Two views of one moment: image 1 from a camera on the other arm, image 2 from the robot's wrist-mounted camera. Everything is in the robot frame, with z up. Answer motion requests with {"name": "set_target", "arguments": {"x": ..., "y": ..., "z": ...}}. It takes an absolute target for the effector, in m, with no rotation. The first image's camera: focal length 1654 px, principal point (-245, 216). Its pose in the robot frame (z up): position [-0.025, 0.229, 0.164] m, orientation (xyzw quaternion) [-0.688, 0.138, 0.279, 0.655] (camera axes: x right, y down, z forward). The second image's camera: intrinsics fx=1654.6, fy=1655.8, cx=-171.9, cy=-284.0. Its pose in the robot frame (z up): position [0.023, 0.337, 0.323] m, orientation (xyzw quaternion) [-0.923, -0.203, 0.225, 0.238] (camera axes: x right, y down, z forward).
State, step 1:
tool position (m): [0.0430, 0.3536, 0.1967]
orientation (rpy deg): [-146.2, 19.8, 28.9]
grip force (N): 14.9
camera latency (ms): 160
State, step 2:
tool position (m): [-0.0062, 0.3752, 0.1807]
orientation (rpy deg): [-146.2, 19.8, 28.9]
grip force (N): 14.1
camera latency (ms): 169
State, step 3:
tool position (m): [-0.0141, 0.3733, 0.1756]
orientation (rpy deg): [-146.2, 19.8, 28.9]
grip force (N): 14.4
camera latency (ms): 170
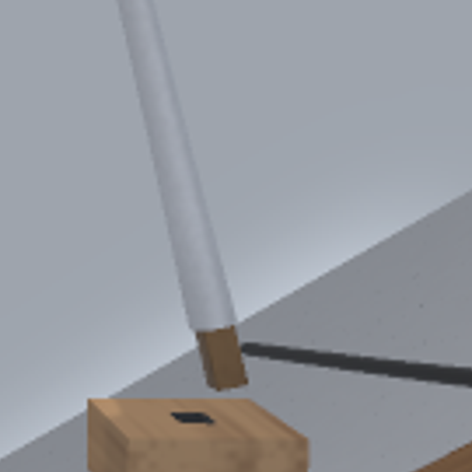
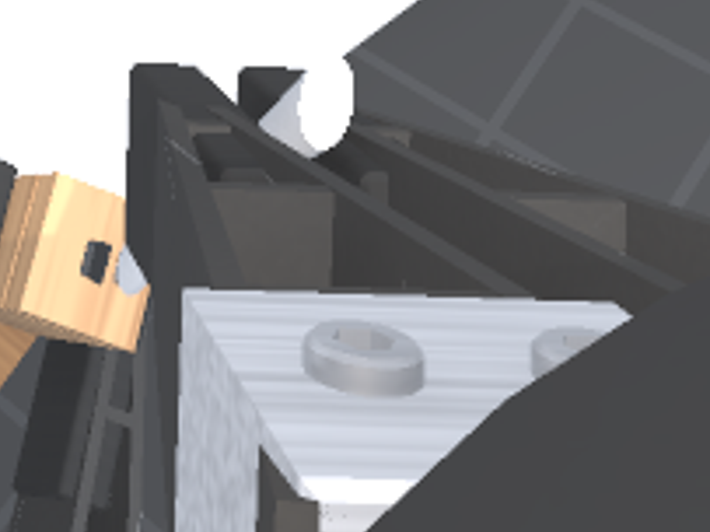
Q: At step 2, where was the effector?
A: [-0.0062, 0.3752, 0.1807]

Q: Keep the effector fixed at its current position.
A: {"name": "set_target", "arguments": {"x": -0.0141, "y": 0.3733, "z": 0.1756}}
